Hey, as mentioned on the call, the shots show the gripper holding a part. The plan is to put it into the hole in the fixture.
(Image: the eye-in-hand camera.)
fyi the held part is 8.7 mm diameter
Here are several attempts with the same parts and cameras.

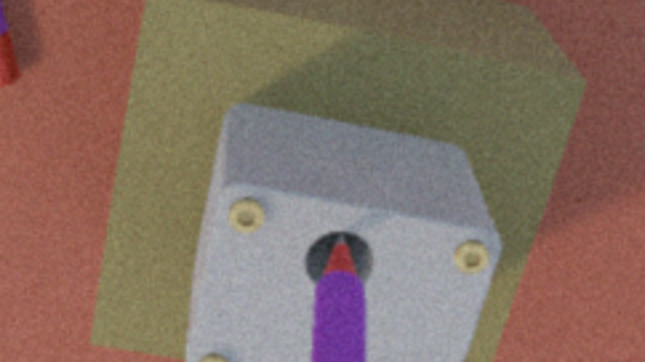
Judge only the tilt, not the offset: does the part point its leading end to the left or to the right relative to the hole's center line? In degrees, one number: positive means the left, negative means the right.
-4

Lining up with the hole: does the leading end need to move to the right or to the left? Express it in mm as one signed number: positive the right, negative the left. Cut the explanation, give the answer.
-0.9

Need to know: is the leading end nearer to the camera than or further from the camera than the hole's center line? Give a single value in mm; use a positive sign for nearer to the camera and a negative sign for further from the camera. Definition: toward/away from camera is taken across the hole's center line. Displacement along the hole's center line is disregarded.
+5.4

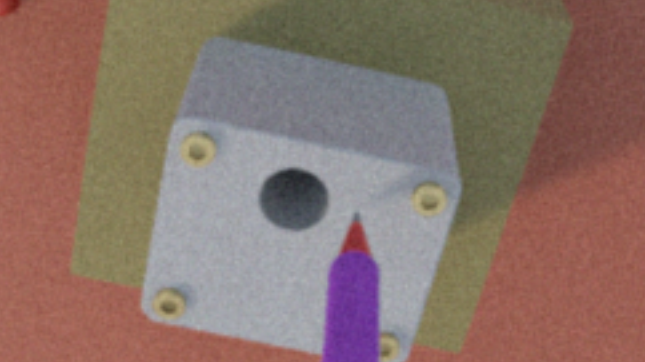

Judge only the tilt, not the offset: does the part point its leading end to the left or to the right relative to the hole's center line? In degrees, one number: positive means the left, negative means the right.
-1

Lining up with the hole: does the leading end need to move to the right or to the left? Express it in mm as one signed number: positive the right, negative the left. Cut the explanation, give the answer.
-11.5

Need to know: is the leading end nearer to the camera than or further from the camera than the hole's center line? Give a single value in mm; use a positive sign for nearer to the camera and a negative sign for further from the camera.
-0.9

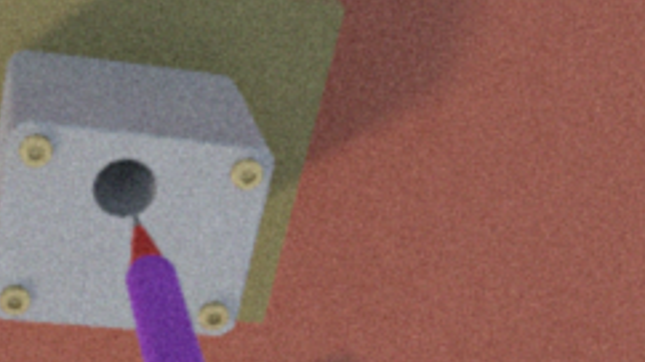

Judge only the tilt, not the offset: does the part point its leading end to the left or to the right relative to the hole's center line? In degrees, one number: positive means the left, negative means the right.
+1

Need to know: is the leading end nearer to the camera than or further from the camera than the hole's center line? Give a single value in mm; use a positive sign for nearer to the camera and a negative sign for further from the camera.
+5.5

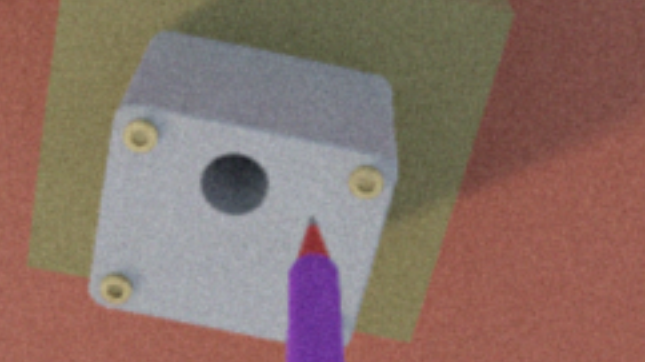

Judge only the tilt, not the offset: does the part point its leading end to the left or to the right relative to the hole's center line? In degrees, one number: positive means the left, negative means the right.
+2

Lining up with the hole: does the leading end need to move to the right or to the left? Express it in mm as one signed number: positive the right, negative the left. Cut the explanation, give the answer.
-15.0

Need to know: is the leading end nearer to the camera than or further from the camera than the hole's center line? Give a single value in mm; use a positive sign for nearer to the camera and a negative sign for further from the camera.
-0.5

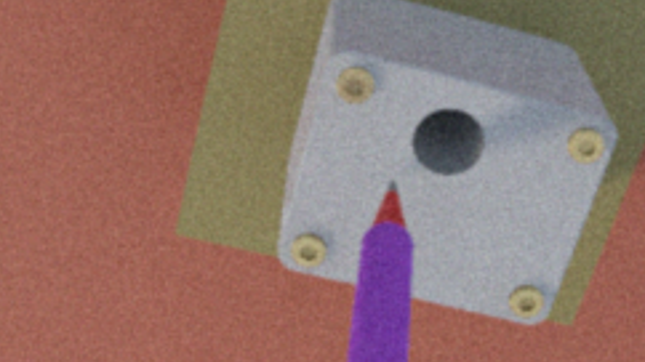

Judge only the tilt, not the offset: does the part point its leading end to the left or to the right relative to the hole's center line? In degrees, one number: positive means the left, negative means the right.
-5

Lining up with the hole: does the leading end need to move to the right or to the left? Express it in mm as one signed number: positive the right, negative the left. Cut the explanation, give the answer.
+10.7

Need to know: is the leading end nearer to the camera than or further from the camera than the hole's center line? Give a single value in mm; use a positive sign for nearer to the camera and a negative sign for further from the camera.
-5.3

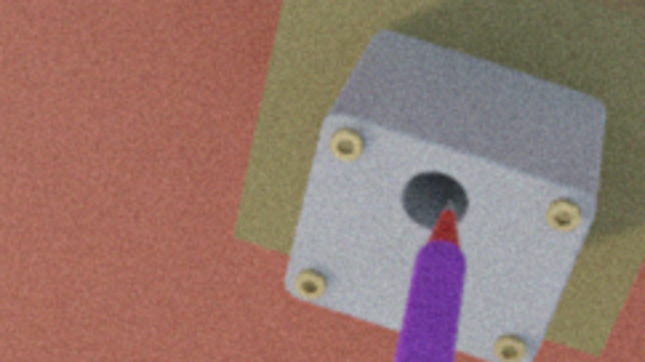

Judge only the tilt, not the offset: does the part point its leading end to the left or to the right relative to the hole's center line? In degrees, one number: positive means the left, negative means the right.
+4

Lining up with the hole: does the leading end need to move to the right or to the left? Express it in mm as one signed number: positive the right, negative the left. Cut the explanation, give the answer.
-2.8

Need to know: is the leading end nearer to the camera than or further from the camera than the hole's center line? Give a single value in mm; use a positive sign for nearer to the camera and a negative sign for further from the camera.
+7.1

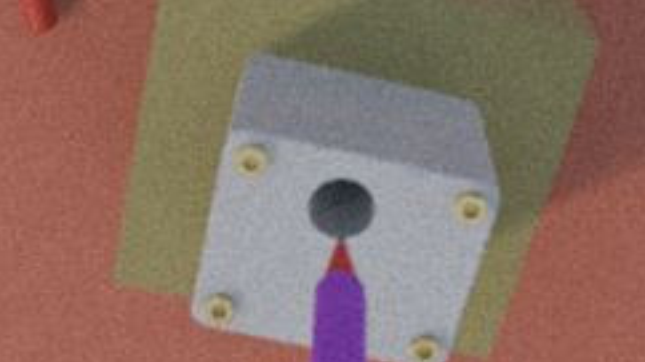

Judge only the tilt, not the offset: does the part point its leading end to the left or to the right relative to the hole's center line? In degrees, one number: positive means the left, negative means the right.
0

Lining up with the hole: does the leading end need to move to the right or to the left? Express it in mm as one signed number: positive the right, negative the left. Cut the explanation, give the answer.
0.0

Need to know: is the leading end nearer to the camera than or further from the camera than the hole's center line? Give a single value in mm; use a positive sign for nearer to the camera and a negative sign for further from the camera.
0.0

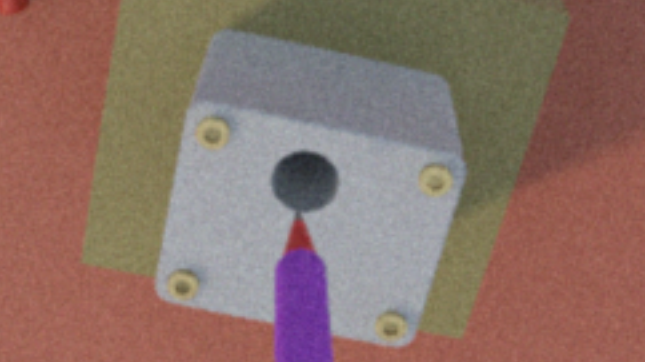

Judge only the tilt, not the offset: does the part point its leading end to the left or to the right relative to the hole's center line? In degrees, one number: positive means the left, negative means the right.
+3

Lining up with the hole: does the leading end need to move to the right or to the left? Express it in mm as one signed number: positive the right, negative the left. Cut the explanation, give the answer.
+0.8

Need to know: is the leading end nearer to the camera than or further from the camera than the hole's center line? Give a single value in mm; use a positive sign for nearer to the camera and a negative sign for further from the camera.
-0.8
